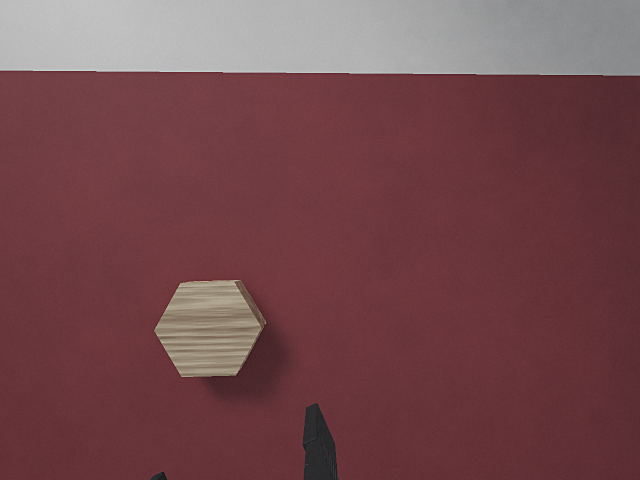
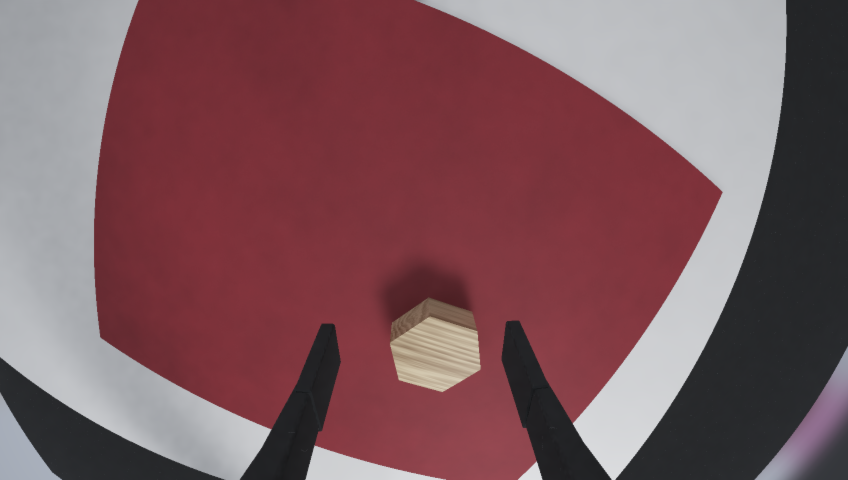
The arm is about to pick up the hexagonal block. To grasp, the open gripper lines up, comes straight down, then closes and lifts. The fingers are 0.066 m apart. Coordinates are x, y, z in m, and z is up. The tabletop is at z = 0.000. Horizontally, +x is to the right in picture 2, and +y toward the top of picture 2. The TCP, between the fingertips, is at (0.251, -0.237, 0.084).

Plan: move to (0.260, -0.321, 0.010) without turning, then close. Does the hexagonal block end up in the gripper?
No.

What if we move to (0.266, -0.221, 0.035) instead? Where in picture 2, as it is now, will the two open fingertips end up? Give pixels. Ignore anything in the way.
(384, 259) and (514, 257)

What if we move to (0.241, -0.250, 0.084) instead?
(319, 368) and (476, 368)

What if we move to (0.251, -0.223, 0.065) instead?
(343, 292) and (497, 289)
